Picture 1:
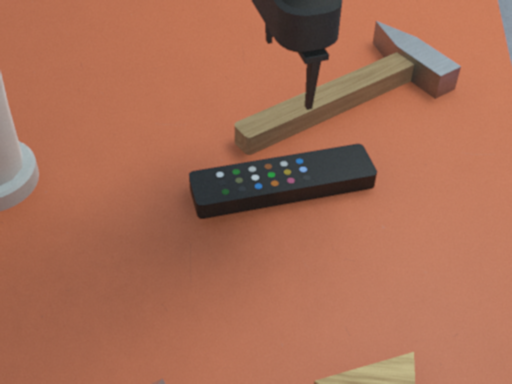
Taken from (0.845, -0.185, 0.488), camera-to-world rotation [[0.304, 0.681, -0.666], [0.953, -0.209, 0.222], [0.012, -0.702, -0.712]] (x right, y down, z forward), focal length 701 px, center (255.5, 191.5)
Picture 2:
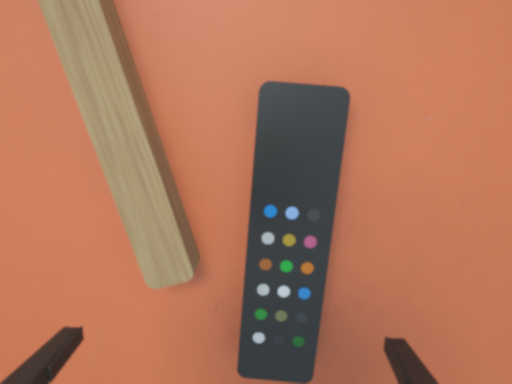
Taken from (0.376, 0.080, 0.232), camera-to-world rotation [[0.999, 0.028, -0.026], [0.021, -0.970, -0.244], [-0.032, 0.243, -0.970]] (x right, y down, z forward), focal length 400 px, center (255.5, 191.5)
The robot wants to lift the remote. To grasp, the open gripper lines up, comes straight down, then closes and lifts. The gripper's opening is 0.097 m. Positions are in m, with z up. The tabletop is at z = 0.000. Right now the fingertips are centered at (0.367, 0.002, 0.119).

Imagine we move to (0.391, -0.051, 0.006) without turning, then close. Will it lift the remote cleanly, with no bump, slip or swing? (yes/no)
yes
